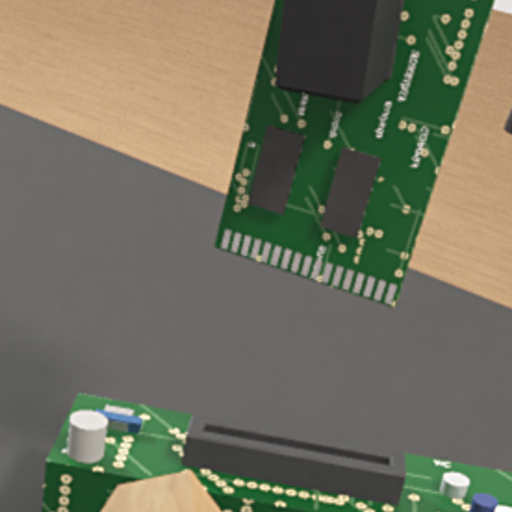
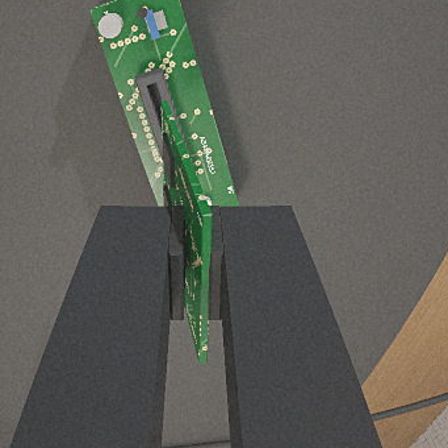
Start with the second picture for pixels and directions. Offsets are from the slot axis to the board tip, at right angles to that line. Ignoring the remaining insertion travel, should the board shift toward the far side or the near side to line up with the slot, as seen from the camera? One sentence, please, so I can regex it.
It should shift toward the far side.

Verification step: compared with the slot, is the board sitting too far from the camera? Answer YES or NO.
NO

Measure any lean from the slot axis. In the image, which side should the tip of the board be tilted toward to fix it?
Right

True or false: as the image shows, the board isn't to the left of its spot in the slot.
False

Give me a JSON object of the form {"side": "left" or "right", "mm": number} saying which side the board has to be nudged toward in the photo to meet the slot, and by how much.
{"side": "right", "mm": 1.2}

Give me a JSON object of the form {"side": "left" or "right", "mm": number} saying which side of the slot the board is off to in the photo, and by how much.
{"side": "left", "mm": 1.2}

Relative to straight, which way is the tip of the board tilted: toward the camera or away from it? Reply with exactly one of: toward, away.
toward

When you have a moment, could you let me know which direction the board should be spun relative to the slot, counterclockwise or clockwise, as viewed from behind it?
Counterclockwise

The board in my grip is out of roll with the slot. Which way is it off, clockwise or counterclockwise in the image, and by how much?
Clockwise, by 16.1°.
